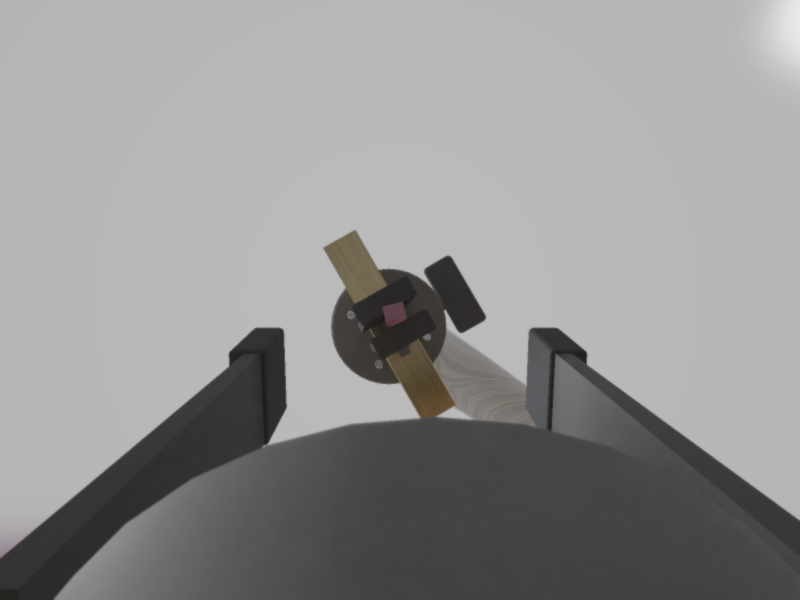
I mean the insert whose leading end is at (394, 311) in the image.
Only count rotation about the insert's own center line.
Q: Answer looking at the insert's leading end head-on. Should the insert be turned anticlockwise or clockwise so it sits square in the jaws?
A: anticlockwise

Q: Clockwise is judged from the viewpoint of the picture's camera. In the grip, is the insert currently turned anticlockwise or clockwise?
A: clockwise

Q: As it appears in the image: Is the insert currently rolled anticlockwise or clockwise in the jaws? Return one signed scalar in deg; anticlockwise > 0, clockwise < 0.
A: -16.5
